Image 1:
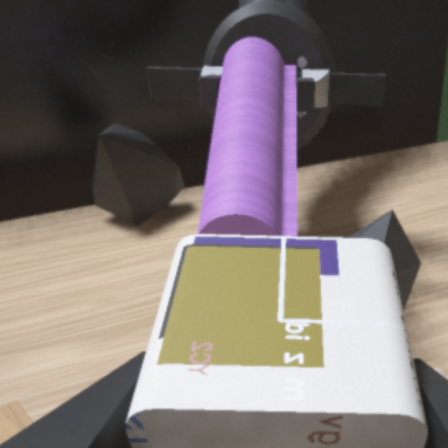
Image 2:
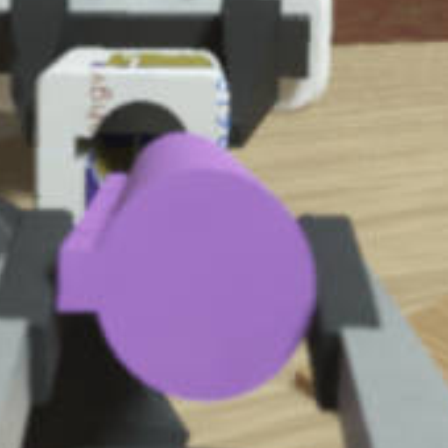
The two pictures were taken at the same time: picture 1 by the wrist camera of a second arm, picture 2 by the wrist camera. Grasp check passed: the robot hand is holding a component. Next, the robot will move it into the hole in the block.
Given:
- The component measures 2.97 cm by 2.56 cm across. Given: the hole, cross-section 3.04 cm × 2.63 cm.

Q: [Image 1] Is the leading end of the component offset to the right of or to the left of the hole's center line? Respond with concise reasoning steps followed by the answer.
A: Tip at [239, 251], hole at [272, 308]
Gap along the axis ≈ 30.0 mm
Pushed straight in, it lands at [230, 315]
Its miss has a component of 41.3 px to the left
Scale that way ≈ 3.93 px/mm
Offset = 41.3 / 3.93 = 10.5 mm
Final answer: Left
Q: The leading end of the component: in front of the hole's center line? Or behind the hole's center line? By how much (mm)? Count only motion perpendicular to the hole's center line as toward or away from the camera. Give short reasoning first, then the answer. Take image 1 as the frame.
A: Tip at [239, 251], hole at [272, 308]
Gap along the axis ≈ 30.0 mm
Pushed straight in, it lands at [230, 315]
Its miss has a component of 12.2 px away from the viewer
Scale that way ≈ 3.1 px/mm
Offset = 12.2 / 3.1 = 3.9 mm
Final answer: 3.9 mm behind
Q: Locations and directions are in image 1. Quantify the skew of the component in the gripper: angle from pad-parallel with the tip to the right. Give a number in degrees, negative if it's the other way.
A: 1
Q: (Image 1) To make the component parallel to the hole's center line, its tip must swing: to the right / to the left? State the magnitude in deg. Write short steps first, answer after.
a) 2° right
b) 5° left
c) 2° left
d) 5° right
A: Tip at [239, 251]
50 mm back along its center line: [247, 155]
If it were straight, that would be at [250, 174]
The difference has a component of 4.4 px to the left
At about 2.86 px/mm, that's 4.4 / 2.86 = 1.5 mm
Its tail end leans asin(1.5 / 50) = 2° that way, so its tip points to the right
Final answer: c
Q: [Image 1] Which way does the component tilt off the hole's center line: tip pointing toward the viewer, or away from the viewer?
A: Away
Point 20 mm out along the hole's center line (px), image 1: [275, 263]
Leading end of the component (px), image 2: [183, 190]
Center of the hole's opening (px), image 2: [140, 151]
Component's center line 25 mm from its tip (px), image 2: [186, 202]
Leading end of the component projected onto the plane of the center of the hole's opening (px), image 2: [183, 162]
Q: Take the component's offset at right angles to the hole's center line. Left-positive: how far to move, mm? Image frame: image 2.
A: 10.9 mm
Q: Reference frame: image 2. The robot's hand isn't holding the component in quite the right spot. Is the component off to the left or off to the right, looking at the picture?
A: It's off to the right.
